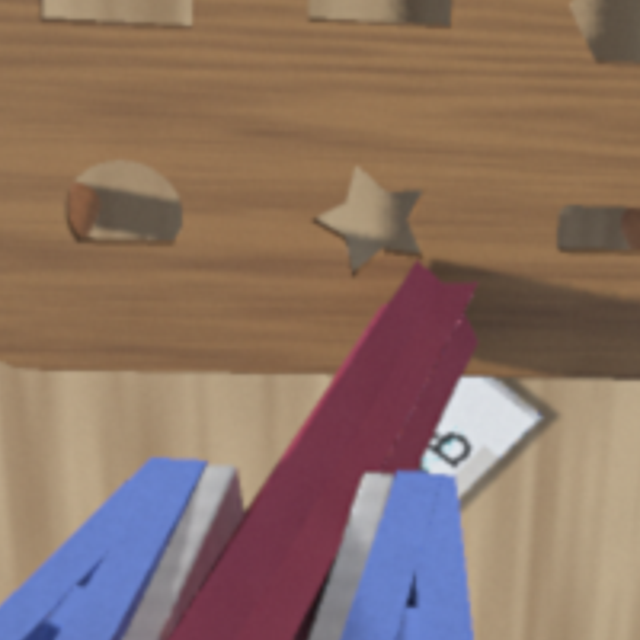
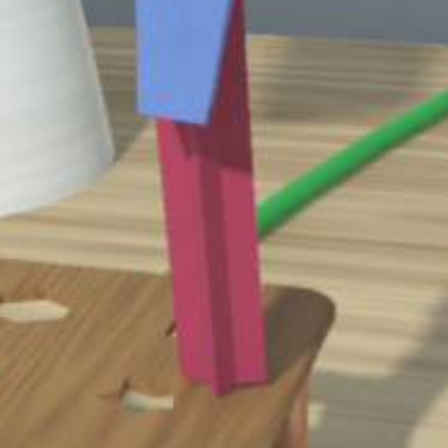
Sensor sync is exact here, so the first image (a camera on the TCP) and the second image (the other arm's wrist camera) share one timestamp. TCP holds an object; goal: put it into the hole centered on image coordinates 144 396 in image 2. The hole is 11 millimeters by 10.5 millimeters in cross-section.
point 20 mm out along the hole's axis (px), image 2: [144, 226]

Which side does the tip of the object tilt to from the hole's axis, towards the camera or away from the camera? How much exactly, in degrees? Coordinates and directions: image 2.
15 degrees away

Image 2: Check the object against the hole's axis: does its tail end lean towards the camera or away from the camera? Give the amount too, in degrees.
15 degrees towards
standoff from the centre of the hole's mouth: 1 mm
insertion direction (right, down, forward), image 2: [0.02, 0.92, 0.40]
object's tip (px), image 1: [435, 308]

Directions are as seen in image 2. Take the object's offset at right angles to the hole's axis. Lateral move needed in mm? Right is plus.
-9 mm

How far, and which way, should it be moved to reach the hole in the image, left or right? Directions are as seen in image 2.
9 mm left
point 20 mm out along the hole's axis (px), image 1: [379, 311]
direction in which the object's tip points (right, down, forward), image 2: [0.12, 0.78, 0.61]

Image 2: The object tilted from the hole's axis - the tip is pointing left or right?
right

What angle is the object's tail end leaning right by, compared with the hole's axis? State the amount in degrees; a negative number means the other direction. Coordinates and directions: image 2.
-5
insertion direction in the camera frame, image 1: [-0.14, -0.43, 0.89]
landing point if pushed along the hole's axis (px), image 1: [434, 302]

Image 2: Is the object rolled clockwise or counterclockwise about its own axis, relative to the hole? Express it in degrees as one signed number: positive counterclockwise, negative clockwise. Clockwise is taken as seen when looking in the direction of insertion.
4

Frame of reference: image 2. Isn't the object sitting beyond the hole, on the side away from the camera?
Yes

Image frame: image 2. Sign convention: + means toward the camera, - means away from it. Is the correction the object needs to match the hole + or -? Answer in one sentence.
The correction is +.
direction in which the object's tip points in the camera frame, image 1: [0.13, -0.39, 0.91]
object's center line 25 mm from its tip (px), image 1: [368, 425]
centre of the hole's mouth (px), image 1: [374, 223]
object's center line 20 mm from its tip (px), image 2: [213, 224]
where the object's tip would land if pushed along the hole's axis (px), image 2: [225, 382]
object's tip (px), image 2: [225, 371]

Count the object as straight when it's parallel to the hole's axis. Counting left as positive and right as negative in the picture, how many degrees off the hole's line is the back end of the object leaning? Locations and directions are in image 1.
15°

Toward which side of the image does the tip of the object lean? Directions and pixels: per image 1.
Right

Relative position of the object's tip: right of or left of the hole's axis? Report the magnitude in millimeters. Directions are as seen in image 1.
5 mm right
